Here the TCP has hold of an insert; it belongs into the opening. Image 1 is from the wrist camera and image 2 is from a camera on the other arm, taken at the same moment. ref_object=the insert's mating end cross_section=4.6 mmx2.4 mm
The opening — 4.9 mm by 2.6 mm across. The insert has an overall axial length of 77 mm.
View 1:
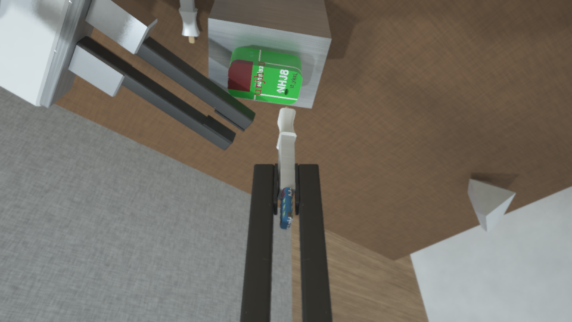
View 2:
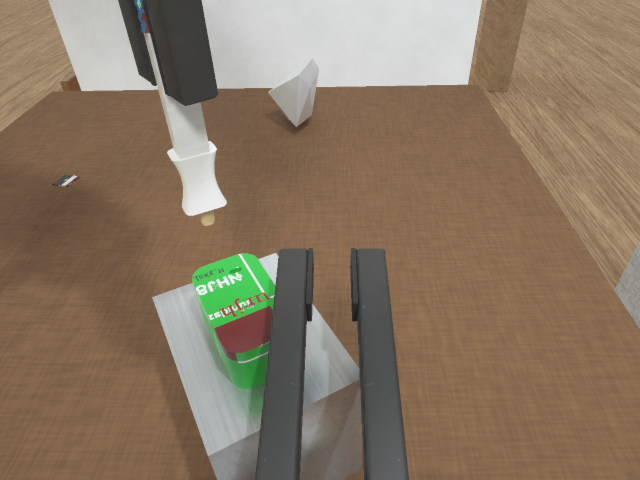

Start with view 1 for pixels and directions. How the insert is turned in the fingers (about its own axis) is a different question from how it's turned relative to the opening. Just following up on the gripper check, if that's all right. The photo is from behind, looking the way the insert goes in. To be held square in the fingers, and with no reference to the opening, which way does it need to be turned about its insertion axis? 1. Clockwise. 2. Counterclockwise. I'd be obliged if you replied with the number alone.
2
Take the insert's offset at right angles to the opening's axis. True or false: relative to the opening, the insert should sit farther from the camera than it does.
True
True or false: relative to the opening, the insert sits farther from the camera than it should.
False
